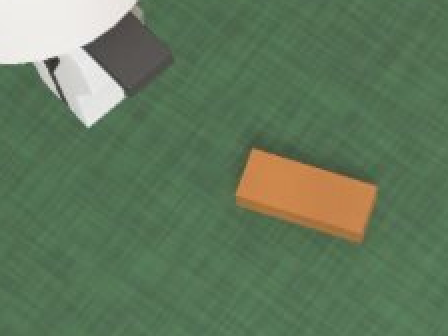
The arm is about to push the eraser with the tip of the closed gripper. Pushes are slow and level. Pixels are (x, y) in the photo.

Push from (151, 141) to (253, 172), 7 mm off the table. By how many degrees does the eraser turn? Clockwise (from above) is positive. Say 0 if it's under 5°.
0
